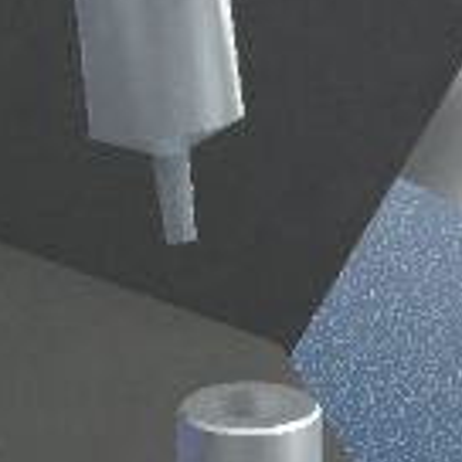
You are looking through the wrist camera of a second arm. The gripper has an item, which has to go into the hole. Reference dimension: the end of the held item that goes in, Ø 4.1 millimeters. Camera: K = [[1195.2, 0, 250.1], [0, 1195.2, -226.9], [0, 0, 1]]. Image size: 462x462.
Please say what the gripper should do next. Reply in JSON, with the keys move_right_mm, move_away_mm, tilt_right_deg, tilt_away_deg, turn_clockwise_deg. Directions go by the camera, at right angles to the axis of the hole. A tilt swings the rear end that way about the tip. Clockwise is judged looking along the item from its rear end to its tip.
{"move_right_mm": 7.3, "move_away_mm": -17.2, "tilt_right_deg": 7, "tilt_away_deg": 4, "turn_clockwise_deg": 0}
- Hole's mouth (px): (249, 404)
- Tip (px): (180, 239)
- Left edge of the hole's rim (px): (210, 404)
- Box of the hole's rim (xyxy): [210, 391, 288, 418]
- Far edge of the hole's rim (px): (248, 391)
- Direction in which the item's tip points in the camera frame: [0.13, 0.99, -0.10]
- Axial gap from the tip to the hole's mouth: 12.0 mm
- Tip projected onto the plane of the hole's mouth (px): (180, 352)
